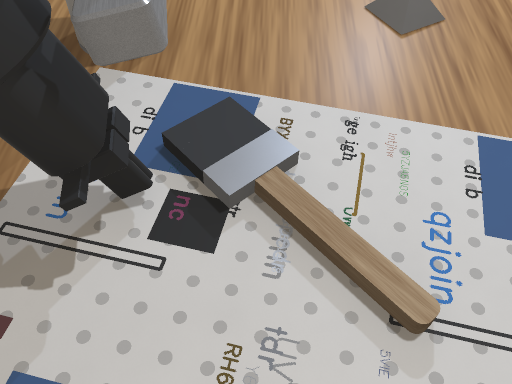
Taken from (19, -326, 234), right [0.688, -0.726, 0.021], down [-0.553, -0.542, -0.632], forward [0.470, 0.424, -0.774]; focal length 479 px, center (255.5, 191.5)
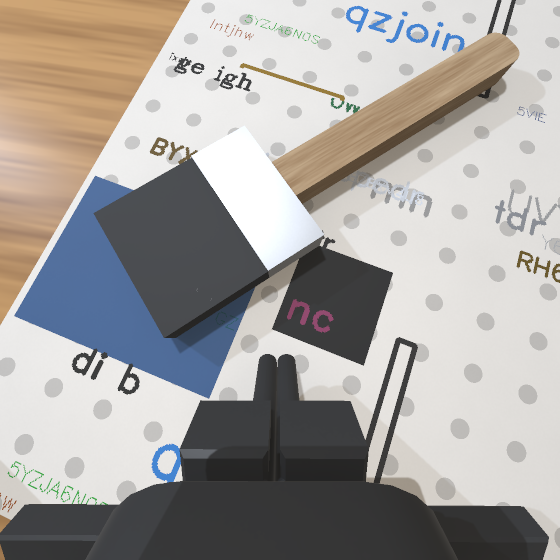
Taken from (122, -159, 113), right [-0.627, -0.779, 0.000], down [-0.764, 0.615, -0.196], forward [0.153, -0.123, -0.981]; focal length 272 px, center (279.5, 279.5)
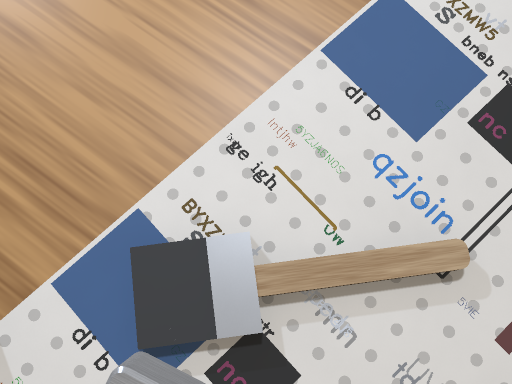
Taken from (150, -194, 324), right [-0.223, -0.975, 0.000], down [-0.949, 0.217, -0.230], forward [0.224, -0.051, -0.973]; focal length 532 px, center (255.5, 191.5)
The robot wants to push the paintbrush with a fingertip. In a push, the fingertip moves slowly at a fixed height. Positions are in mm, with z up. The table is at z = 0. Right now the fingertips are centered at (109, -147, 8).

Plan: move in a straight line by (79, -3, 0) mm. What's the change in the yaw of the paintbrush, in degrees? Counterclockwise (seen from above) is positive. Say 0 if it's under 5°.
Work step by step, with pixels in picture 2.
The push goes from (277, 382) to (161, 219).
In picture 2, it goes mostly up.
The center of mass is at (286, 184).
The push's line passes left of the center of mass.
Pushing up, left of the center of mass, turns it clockwise.
Answer: -25
